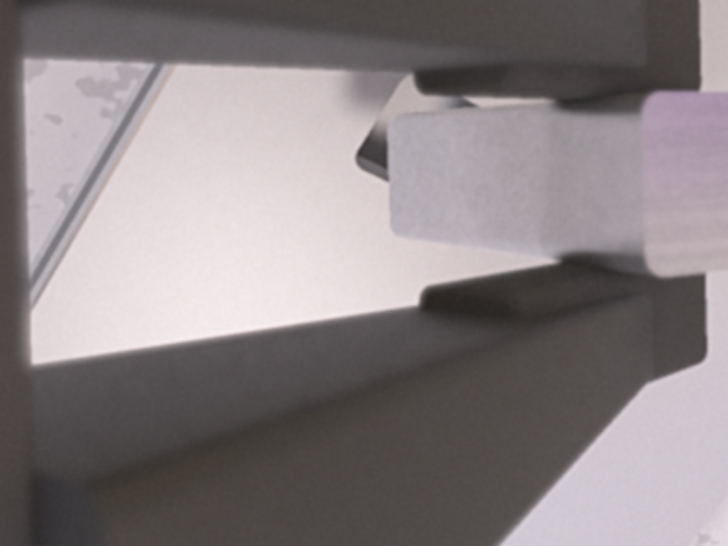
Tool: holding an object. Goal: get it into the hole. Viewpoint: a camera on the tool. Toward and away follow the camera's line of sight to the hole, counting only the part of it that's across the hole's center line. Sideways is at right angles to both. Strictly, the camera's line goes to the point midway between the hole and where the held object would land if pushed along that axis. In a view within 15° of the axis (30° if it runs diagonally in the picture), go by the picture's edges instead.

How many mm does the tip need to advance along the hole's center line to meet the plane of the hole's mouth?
14 mm
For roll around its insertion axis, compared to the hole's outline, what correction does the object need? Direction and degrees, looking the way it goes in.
Clockwise 26°
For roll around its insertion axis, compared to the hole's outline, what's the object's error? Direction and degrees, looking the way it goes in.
Counterclockwise 26°
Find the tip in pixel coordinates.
(445, 174)
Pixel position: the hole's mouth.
(427, 141)
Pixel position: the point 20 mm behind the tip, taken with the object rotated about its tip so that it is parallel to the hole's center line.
(494, 269)
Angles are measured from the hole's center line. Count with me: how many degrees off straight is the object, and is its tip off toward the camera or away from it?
16 degrees, away from the camera.
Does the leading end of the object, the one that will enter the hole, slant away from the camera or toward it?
away
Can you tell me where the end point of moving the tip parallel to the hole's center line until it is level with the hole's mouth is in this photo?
(419, 123)
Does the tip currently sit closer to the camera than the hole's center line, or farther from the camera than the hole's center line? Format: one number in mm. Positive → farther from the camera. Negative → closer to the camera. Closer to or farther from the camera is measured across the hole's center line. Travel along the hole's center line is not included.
-2
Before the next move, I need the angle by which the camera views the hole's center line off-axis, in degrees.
27
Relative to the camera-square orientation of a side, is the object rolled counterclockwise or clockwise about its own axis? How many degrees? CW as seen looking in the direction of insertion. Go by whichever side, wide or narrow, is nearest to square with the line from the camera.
3 degrees counterclockwise
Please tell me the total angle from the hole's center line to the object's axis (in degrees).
27
